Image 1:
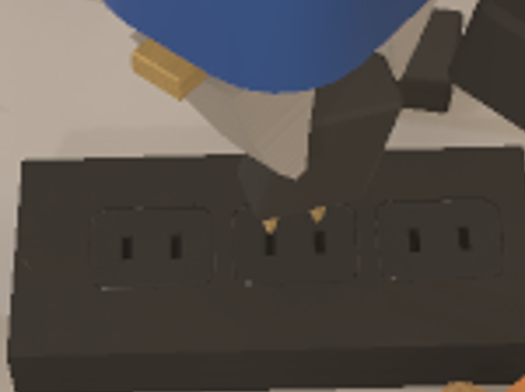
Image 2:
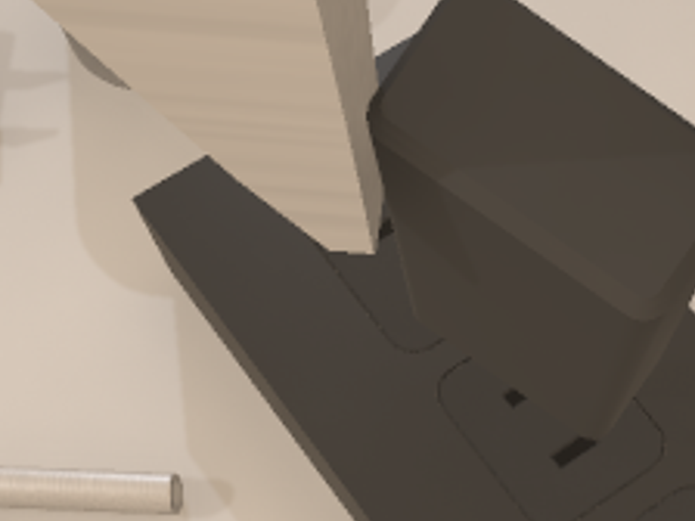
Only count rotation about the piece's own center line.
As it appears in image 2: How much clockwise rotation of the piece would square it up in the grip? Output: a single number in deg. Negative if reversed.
-30

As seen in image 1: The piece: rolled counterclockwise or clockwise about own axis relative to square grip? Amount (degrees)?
Clockwise, 30 deg

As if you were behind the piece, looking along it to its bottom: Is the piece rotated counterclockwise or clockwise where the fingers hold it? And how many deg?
Clockwise, 30 deg

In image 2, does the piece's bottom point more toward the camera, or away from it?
Away

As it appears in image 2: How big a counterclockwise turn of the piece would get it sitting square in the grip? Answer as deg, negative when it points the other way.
30
